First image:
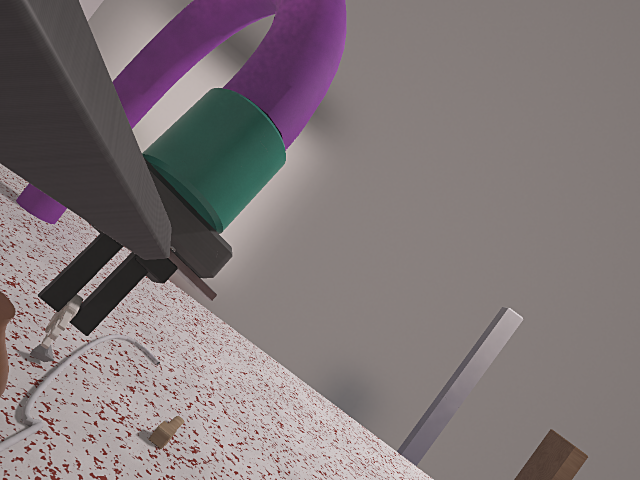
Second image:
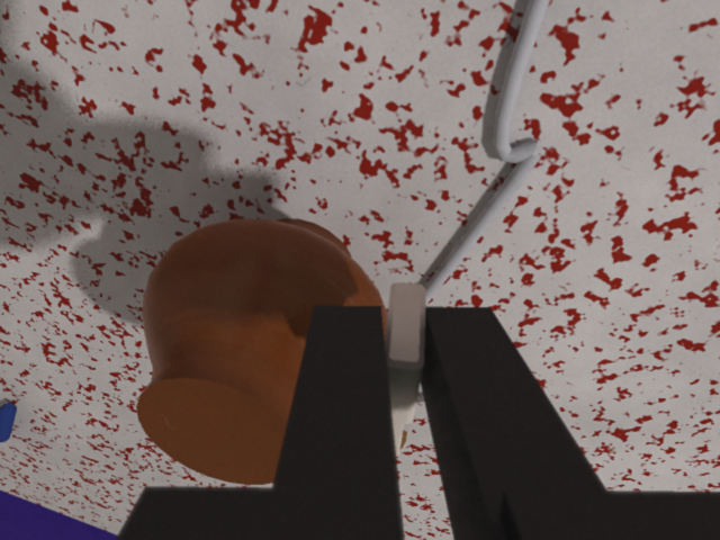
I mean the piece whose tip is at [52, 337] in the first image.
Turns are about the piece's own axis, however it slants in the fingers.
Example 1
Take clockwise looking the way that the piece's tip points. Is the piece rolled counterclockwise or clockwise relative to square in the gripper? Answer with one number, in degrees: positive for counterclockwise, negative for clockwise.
-6
